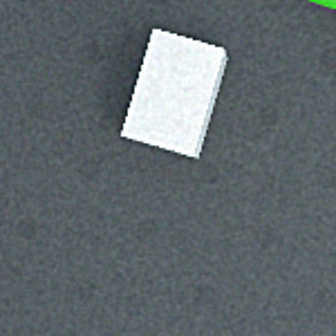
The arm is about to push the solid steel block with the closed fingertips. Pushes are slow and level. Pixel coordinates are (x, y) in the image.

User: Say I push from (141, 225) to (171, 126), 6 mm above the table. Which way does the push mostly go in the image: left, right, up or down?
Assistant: up

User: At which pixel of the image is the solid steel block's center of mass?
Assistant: (176, 95)

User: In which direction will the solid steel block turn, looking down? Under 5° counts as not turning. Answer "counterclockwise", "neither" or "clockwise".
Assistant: neither
